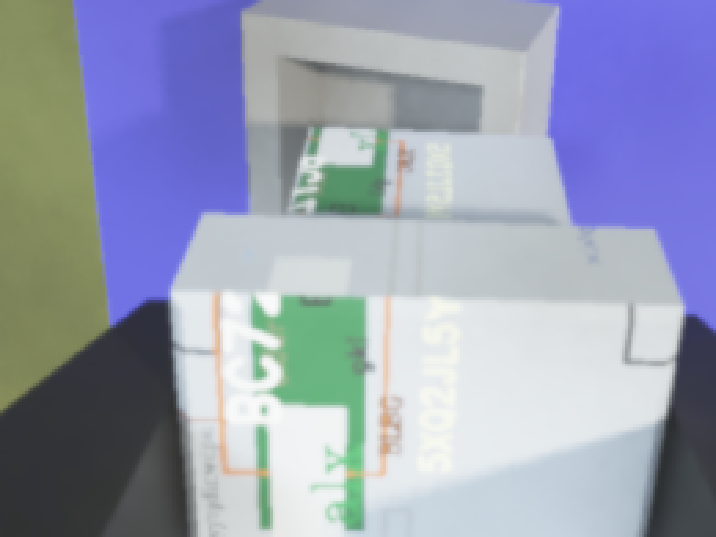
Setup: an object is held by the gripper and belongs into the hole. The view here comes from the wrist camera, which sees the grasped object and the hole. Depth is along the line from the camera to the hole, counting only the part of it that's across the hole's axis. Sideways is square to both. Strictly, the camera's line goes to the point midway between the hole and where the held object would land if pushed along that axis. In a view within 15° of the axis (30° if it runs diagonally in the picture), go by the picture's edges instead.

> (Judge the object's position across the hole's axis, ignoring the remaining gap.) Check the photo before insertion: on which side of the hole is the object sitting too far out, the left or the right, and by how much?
The right, 11.2 mm

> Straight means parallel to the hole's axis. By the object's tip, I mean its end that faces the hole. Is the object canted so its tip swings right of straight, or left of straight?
Left

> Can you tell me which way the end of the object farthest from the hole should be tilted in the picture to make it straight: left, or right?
Left

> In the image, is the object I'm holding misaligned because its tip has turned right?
No
